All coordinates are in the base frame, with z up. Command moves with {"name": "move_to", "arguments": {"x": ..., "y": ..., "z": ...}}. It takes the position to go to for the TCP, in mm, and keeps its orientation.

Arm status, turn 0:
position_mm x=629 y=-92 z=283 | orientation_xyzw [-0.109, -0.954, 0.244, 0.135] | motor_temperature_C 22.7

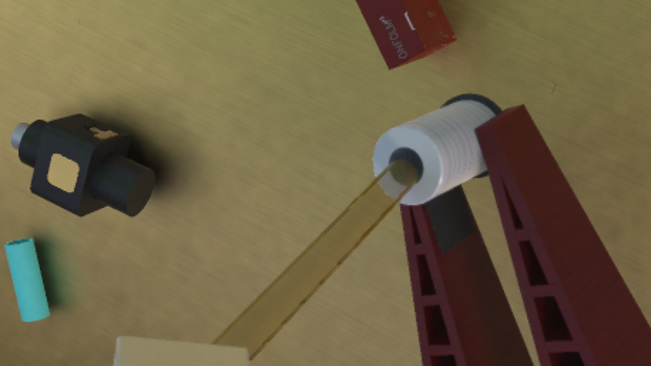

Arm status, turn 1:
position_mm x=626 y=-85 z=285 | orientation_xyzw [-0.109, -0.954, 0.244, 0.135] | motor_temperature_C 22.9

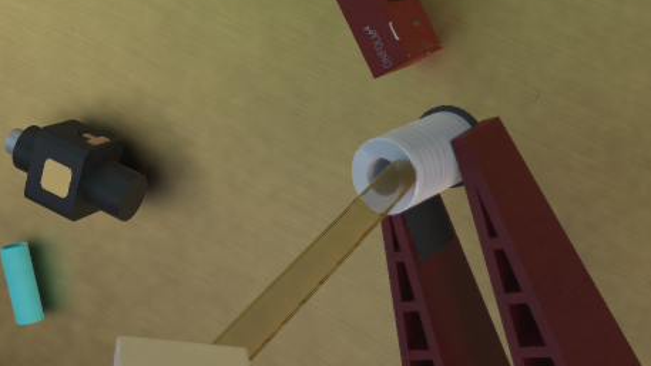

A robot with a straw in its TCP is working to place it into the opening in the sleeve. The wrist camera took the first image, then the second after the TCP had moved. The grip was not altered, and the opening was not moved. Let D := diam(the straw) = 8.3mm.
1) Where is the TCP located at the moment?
x=626 y=-85 z=285
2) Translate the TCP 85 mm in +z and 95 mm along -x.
{"name": "move_to", "arguments": {"x": 531, "y": -85, "z": 370}}
